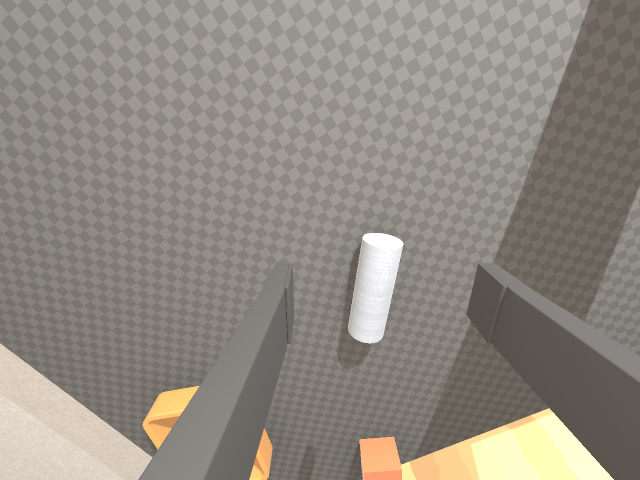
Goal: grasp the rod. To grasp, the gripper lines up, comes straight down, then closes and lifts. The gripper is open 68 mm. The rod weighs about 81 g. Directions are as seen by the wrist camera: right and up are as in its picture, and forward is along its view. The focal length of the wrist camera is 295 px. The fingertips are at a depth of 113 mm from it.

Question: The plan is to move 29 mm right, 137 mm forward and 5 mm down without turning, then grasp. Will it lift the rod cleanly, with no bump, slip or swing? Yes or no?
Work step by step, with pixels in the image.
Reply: Open fingertips: (342, 267) and (423, 267)
Their height above the table: 29 mm
Way in: clear.
The fingers overlap it by 6 mm from their tips.
They meet a corner or a slope.
That's too steep for friction to hold.
Answer: No

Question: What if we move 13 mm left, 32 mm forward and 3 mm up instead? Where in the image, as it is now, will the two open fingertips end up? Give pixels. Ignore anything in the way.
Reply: (271, 273) and (410, 273)

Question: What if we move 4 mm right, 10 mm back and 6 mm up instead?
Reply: (302, 277) and (497, 277)

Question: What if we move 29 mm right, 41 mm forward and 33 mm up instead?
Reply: (356, 212) and (486, 212)

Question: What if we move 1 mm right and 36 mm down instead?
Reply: (295, 384) and (474, 383)

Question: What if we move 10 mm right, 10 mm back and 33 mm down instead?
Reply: (318, 389) and (514, 388)

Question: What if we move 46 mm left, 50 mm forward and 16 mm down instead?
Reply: (217, 304) and (341, 304)
